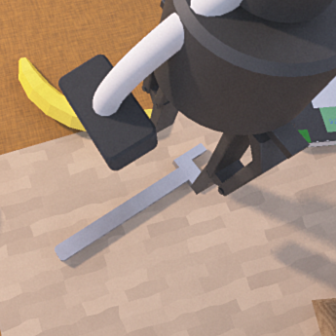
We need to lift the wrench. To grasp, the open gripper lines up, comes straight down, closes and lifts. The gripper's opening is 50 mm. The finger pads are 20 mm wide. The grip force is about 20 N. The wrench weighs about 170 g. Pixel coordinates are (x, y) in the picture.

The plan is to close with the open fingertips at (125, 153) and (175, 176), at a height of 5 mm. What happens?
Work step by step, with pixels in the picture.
Way in: a finger hits the wrench at (188, 170).
Answer: A finger hits the wrench on the way in.
